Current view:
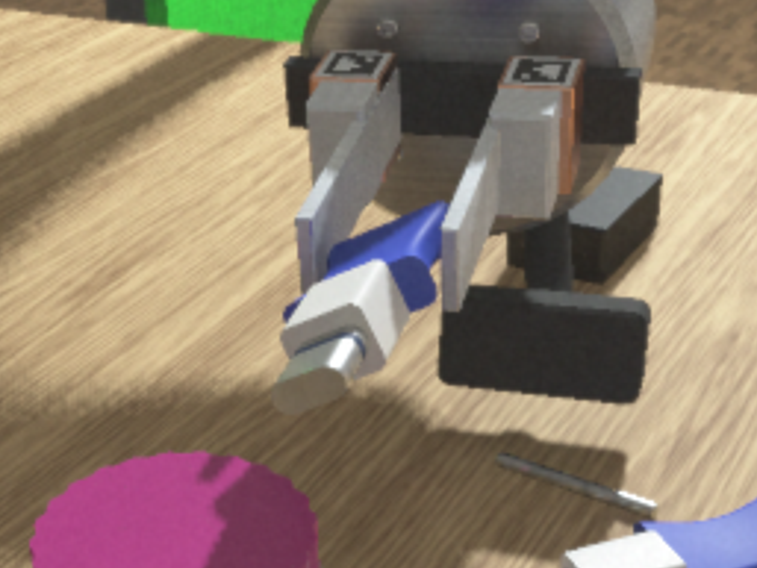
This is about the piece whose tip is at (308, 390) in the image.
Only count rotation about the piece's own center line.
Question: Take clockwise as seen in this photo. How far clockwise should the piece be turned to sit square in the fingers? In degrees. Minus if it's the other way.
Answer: 26
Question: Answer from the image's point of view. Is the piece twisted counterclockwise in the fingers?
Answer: yes
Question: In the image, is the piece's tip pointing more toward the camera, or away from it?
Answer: toward
